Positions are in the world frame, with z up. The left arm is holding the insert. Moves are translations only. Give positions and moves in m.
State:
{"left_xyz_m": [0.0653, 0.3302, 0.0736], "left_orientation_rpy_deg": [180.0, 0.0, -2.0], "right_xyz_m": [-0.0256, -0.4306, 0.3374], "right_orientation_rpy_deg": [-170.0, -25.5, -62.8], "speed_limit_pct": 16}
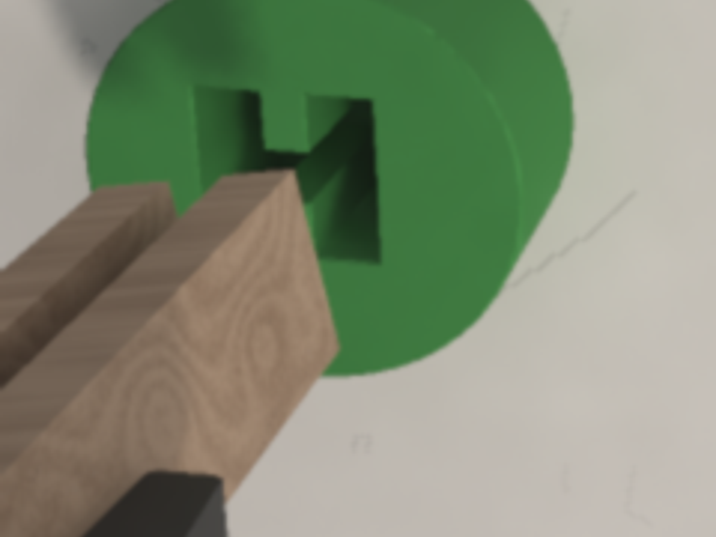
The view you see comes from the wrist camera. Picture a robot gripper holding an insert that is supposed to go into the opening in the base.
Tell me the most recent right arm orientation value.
[-170.0, -25.5, -62.8]

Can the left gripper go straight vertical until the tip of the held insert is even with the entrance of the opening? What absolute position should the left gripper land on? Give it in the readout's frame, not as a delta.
[0.0653, 0.3302, 0.0512]

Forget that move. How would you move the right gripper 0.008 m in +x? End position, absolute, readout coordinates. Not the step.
[-0.0176, -0.4306, 0.3374]
